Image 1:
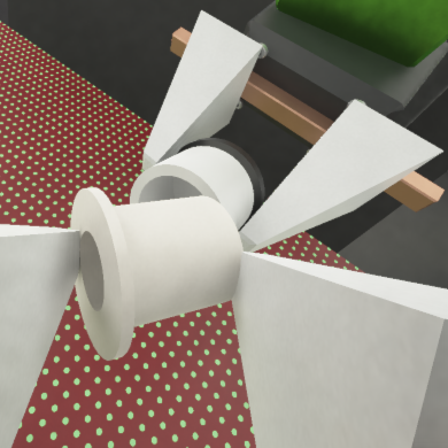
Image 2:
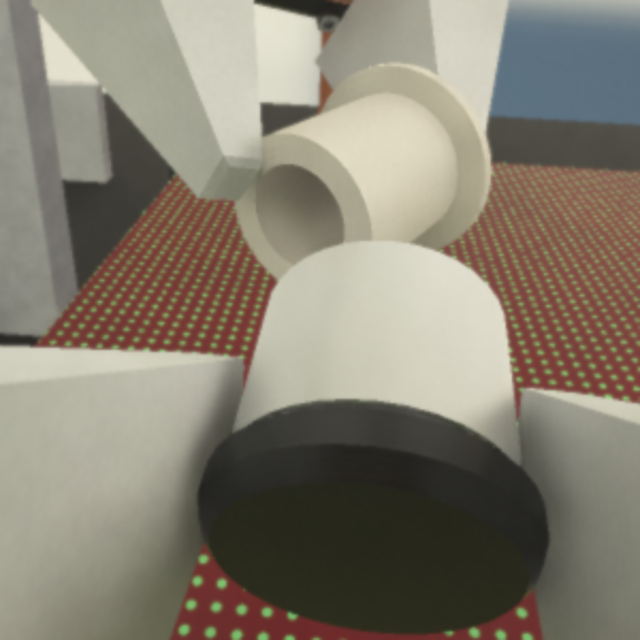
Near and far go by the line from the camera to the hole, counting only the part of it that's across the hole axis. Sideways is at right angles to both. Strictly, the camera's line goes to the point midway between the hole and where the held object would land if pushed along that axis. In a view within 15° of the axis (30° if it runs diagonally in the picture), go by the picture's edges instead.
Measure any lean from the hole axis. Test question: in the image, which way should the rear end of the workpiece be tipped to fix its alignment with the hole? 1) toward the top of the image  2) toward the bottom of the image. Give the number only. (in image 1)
2

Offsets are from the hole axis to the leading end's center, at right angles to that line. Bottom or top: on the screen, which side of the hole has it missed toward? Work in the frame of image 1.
bottom

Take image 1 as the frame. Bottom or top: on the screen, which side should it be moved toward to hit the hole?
top

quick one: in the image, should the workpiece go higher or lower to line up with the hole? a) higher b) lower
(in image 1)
a

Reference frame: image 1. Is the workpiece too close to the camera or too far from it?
Too close

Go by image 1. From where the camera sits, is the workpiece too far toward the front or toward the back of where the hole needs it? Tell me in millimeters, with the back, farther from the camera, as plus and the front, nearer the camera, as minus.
-10.0 mm

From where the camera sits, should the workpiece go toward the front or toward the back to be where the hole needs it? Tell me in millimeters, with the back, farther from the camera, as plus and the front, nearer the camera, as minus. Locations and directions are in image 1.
+10.0 mm

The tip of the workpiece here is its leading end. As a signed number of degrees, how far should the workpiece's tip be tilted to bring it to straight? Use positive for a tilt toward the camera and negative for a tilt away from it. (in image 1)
-16°

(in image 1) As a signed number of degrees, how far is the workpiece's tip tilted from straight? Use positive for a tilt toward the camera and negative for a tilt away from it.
+16°

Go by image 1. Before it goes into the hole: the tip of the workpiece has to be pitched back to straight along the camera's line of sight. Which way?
Away from the lens
